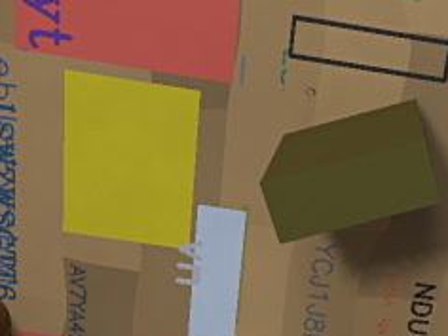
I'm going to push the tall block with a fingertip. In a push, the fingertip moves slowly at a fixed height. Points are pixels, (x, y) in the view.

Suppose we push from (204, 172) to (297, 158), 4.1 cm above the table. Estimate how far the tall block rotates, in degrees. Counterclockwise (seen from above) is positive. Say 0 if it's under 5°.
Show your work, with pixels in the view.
In the view, it goes mostly right.
The center of mass is at (354, 164). Projected to the push's height, it's at (353, 173).
The push's line passes above the center of mass.
Pushing right, above the center of mass, turns it clockwise.
Answer: -13
